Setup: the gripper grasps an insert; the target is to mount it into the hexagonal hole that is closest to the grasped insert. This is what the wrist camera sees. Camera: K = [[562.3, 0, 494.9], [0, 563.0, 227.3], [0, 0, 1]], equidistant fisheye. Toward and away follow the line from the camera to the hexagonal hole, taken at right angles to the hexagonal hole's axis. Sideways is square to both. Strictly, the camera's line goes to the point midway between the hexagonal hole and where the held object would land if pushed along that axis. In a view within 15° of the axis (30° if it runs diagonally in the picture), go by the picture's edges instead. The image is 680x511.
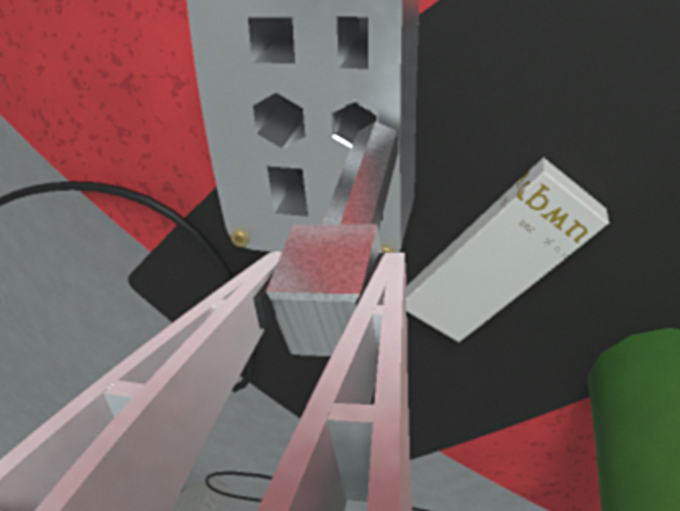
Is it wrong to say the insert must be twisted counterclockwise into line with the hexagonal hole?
Yes

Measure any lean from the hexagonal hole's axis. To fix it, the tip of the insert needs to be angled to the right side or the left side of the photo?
It needs to be angled to the right side.

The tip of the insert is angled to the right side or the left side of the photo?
It is angled to the left side.

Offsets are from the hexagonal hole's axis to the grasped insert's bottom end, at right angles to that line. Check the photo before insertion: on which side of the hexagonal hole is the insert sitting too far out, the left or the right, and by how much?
The right, 8.4 mm

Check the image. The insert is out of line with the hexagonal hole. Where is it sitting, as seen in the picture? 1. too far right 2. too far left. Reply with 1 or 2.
1

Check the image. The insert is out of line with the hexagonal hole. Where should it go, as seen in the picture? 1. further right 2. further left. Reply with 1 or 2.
2
